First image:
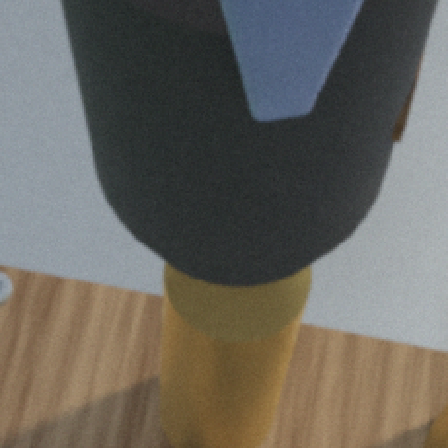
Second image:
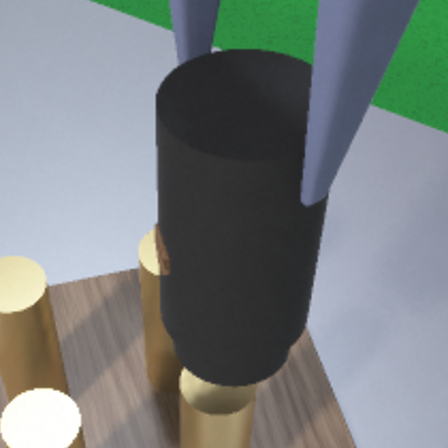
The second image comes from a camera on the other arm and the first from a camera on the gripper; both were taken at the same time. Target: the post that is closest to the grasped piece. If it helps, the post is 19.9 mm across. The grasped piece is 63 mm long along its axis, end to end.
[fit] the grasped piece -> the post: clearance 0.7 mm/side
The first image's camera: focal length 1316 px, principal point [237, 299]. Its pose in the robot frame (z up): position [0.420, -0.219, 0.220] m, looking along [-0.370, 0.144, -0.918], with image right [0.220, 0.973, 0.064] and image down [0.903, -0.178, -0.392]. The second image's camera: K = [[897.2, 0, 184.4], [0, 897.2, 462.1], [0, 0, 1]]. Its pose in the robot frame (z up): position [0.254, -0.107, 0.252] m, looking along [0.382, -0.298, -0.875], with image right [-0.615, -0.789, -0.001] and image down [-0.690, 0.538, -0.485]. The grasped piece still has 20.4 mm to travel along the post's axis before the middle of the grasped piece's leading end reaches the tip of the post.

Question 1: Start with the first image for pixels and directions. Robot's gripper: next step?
Tilt the grasped piece's rear end 5° farther from the camera, pivoting on its bottom. Shift the grasped piece 2 mm right and 3 mm closer to the camera. Then slide it straight on.
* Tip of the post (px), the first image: [237, 273]
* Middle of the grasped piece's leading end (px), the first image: [239, 179]
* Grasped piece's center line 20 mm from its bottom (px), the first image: [242, 103]
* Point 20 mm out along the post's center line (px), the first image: [248, 204]
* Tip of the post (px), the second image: [218, 382]
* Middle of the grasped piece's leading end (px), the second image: [231, 342]
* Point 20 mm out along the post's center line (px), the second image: [221, 335]
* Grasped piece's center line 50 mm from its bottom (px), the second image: [244, 163]
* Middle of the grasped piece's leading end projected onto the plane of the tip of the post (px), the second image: [228, 390]
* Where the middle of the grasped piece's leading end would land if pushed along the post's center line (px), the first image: [229, 251]
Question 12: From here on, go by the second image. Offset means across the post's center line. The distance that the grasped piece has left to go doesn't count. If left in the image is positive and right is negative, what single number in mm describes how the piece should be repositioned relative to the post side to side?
+3 mm
